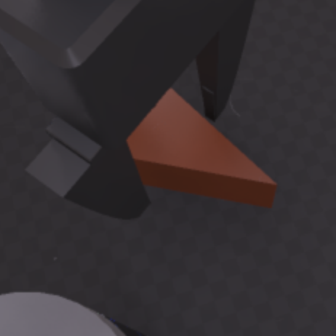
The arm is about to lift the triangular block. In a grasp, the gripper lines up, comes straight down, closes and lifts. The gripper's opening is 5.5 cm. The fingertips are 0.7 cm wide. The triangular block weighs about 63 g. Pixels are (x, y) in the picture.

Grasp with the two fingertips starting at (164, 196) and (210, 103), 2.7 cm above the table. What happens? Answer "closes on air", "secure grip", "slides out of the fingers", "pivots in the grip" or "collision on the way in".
secure grip
